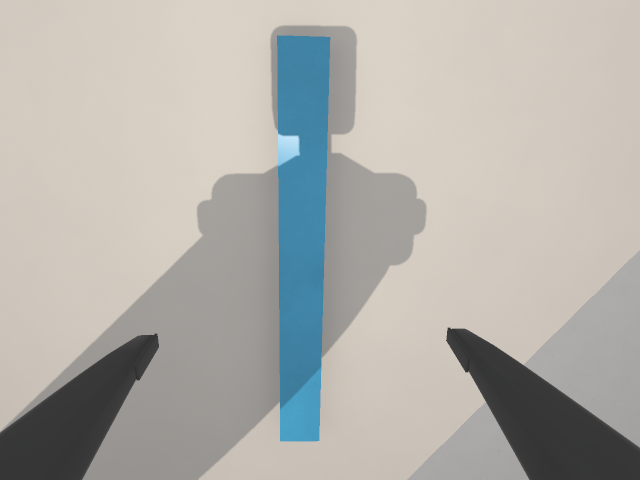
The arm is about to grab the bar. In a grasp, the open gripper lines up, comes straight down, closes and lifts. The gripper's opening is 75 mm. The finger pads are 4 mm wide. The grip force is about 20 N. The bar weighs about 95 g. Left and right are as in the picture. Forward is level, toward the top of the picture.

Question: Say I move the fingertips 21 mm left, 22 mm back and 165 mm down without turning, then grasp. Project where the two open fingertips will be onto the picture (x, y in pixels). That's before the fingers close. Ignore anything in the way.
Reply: (211, 234) and (328, 232)

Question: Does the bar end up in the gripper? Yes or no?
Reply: Yes
